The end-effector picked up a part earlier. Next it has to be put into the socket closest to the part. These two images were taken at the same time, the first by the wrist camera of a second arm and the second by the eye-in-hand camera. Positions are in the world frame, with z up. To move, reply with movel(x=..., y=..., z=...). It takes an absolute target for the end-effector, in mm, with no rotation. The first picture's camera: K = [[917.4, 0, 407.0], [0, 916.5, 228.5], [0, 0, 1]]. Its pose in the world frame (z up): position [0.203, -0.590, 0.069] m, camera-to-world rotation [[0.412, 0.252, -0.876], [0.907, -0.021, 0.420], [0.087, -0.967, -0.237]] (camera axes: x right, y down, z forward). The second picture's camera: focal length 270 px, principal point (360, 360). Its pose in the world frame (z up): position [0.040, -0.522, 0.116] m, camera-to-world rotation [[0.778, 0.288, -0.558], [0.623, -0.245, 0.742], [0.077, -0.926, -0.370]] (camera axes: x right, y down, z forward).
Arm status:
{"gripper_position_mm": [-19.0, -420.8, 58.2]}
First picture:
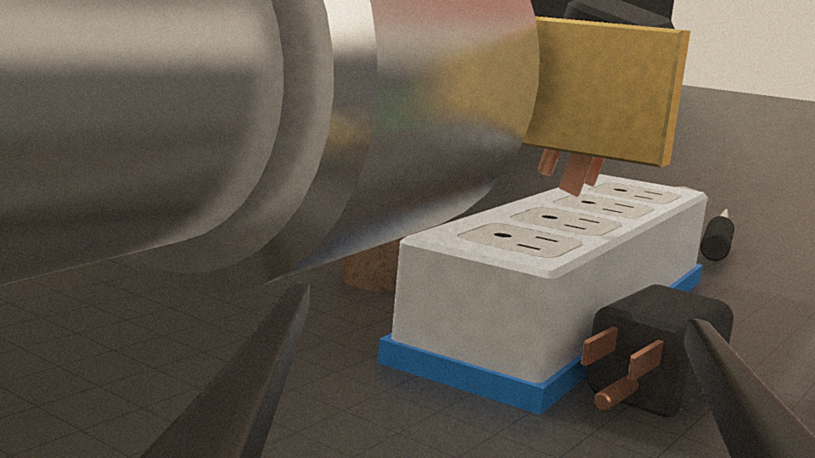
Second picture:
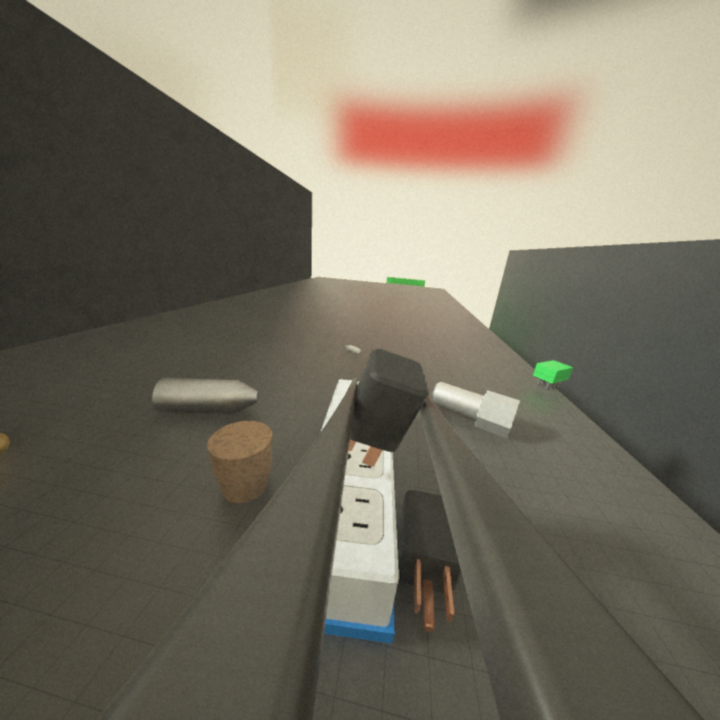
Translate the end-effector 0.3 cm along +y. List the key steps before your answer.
Now at [-19.0, -420.8, 58.2]
Move by [0.0, 3.0, 0.0]
x: -19.0 + 0.0 = -19.0
y: -420.8 + 3.0 = -417.8
z: 58.2 + 0.0 = 58.2
So: movel(x=-19.0, y=-417.8, z=58.2)
